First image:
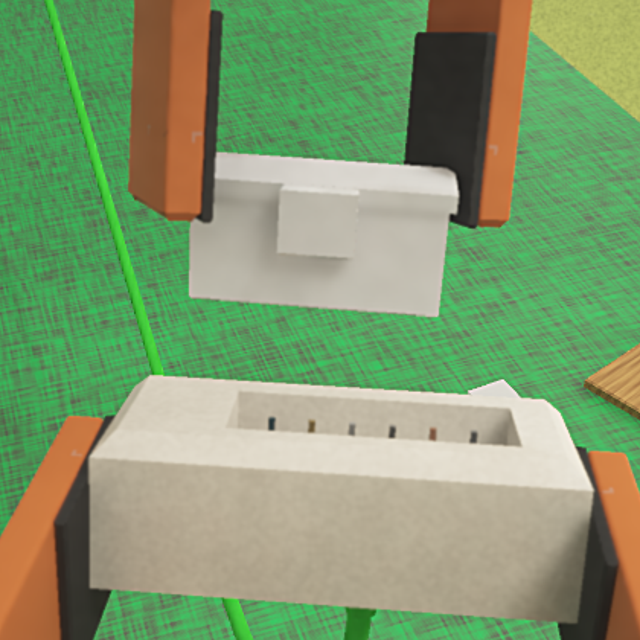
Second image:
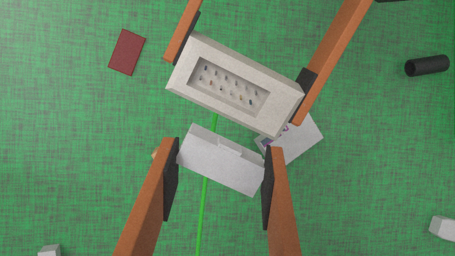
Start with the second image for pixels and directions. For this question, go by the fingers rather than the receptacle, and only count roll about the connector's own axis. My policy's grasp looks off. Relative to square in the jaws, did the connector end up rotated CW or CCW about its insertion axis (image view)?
CW
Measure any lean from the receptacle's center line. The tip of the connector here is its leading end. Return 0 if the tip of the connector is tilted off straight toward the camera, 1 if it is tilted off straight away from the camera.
1
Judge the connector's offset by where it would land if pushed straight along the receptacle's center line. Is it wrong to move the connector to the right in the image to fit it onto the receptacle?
No
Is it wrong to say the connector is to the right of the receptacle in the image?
Yes
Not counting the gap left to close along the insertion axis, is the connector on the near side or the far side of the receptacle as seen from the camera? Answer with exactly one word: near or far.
far
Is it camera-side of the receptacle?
No.
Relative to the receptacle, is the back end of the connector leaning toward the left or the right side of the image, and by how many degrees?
Toward the right side, 2 degrees
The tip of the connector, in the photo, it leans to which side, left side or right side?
left
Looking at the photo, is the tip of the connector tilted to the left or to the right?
To the left.
